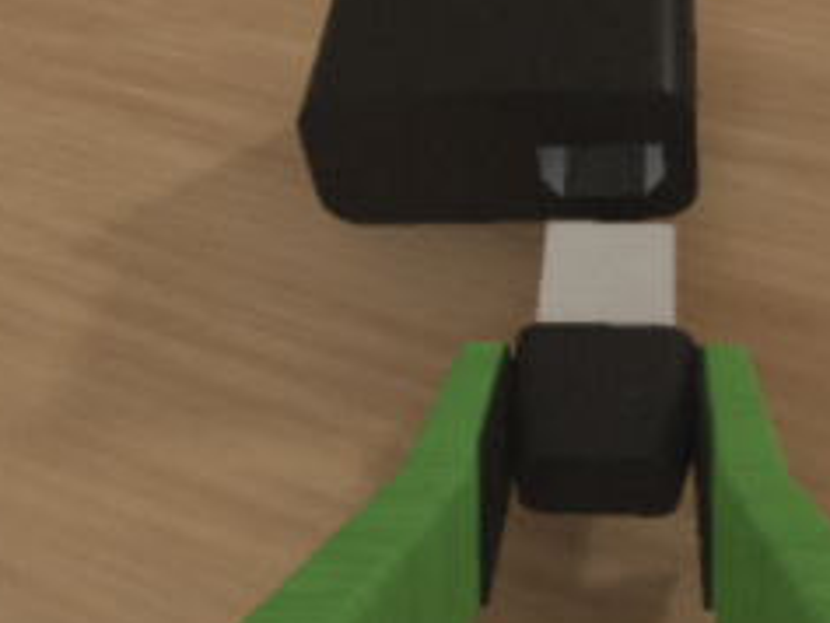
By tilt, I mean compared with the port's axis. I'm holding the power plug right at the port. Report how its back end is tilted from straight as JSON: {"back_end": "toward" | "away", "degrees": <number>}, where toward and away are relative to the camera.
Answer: {"back_end": "toward", "degrees": 5}
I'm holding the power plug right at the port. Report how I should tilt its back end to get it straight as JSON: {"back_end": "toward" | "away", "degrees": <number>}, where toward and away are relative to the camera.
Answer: {"back_end": "away", "degrees": 5}
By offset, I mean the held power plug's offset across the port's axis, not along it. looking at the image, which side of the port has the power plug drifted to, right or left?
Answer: right
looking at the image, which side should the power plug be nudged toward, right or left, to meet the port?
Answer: left
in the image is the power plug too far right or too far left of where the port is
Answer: too far right
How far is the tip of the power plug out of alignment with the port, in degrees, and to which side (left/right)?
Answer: 2 degrees, right
